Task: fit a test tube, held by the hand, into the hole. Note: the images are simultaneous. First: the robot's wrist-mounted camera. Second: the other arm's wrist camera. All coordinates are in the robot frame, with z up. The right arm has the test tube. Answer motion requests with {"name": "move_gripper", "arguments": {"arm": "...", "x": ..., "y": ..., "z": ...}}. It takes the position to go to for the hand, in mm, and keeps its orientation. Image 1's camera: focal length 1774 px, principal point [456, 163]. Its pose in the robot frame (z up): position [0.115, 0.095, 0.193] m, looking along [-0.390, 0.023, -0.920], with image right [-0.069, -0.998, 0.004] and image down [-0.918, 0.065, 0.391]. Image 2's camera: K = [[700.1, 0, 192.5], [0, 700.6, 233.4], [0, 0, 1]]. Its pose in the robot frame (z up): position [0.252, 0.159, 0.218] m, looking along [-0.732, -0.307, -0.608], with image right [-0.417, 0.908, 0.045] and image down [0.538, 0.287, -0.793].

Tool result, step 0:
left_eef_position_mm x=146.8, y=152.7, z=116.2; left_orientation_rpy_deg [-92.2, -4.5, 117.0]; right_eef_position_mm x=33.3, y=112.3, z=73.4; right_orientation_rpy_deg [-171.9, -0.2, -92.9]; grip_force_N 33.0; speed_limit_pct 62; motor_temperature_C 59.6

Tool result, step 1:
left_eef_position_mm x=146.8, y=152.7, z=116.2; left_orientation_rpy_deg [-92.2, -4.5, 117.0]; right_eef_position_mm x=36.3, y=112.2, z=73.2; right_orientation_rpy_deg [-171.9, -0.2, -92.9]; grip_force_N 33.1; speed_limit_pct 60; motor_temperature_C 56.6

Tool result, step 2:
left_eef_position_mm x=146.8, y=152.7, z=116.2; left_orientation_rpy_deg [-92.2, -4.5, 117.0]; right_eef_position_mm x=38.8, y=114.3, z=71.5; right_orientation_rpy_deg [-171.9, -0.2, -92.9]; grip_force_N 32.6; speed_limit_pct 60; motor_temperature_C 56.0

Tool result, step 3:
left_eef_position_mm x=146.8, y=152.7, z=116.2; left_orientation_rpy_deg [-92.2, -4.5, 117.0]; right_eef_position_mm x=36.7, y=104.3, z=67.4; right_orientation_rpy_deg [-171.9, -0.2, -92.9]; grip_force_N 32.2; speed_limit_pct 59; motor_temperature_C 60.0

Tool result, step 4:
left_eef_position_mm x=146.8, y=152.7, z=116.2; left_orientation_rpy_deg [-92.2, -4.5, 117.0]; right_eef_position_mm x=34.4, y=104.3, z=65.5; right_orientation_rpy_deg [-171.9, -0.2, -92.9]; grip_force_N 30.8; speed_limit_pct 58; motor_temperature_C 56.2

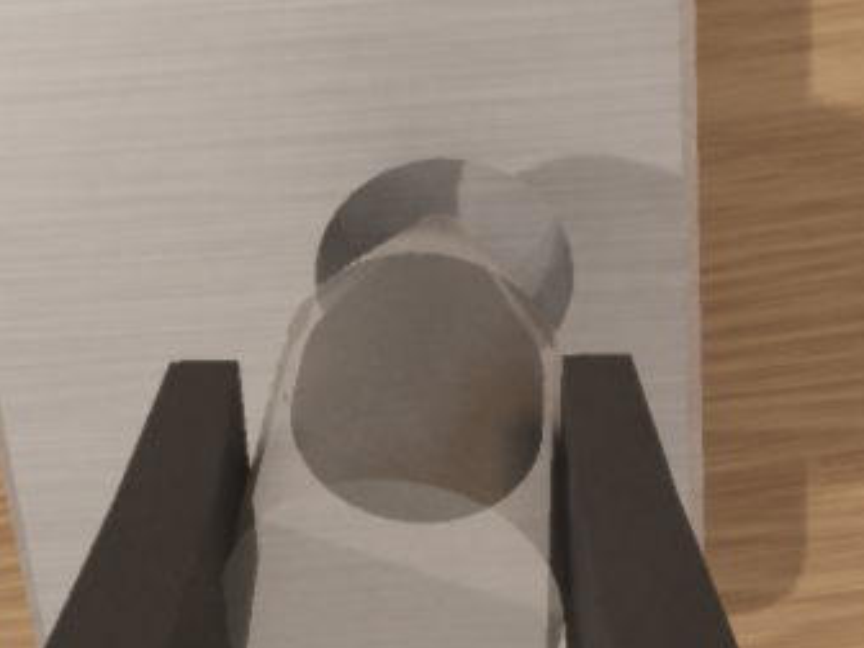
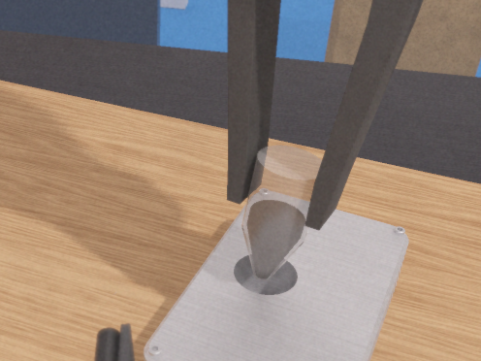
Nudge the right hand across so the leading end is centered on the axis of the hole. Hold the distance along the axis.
{"name": "move_gripper", "arguments": {"arm": "right", "x": 29.1, "y": 104.4, "z": 65.5}}
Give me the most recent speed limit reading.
58%
